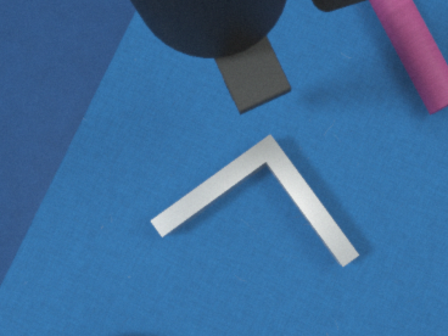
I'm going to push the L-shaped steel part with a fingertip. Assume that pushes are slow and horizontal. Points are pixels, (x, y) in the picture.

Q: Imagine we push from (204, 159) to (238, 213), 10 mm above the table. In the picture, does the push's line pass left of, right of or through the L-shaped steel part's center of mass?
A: Left of it

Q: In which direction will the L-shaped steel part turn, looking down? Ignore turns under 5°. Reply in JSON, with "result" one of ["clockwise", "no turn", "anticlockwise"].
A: {"result": "anticlockwise"}
